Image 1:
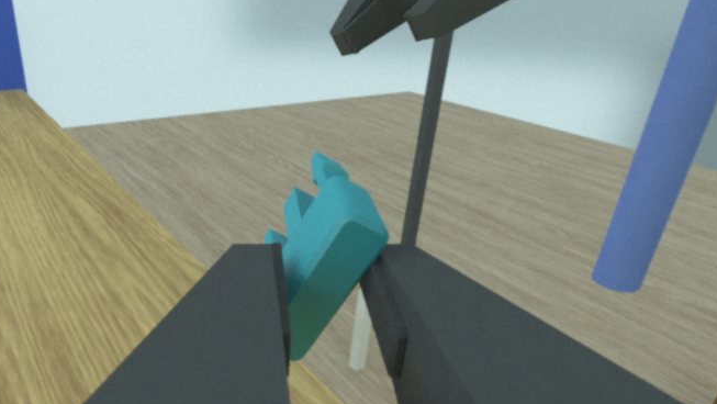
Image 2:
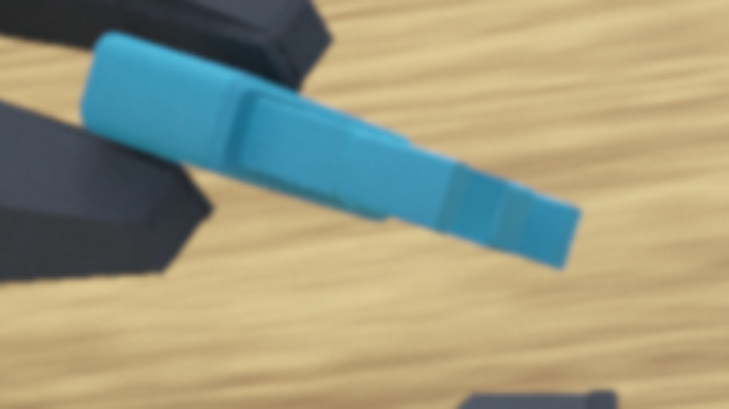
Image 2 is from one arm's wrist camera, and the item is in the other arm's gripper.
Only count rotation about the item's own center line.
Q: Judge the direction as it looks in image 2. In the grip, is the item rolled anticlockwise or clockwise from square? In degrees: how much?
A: 28° anticlockwise
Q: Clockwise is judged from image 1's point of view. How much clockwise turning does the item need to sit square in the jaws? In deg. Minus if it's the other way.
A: -28
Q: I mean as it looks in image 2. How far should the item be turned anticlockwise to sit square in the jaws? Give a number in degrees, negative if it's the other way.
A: -28
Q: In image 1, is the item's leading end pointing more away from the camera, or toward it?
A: away
